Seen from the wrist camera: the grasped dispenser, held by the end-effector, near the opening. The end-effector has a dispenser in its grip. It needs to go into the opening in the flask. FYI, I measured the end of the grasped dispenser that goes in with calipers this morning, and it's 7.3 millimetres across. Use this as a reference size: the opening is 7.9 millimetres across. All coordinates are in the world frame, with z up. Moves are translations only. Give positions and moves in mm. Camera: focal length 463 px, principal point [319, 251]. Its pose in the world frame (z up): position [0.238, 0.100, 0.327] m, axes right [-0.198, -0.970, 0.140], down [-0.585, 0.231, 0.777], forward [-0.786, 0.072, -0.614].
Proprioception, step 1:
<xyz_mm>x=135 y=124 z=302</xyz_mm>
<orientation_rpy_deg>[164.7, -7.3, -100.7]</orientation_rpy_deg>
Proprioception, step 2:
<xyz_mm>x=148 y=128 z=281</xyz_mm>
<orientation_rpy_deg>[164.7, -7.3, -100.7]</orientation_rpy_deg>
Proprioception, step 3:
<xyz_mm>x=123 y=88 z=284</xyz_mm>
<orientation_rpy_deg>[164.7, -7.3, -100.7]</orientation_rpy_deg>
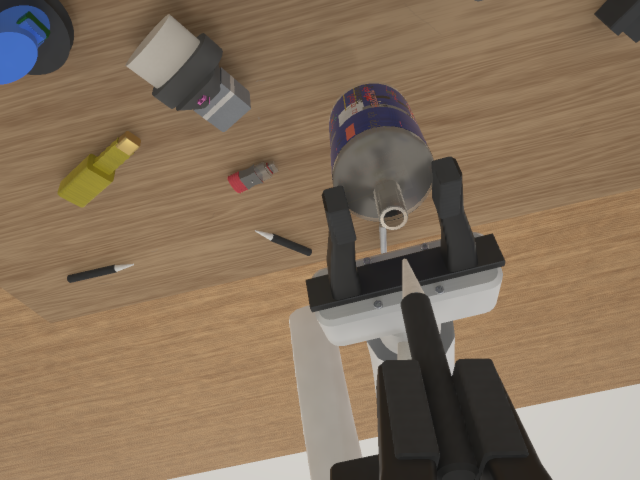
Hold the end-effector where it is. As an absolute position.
x=123 y=88 z=284
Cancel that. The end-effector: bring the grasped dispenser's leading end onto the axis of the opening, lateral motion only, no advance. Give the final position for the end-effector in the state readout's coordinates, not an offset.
x=123 y=88 z=284
